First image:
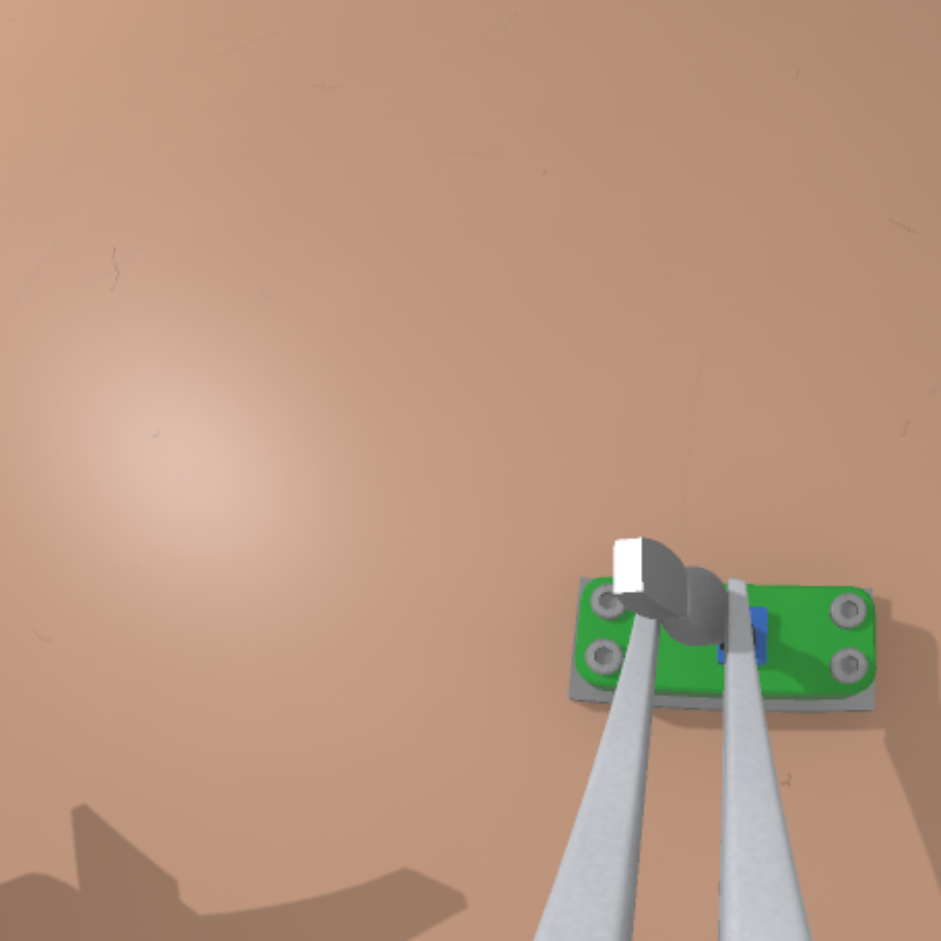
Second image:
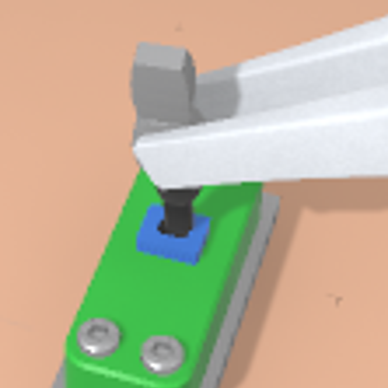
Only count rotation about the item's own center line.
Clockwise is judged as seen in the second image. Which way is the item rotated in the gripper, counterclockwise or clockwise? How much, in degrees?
5 degrees counterclockwise
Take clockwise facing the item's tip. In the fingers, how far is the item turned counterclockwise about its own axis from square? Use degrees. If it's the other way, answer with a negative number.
-5
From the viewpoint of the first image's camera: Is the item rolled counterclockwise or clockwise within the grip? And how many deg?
5 degrees counterclockwise
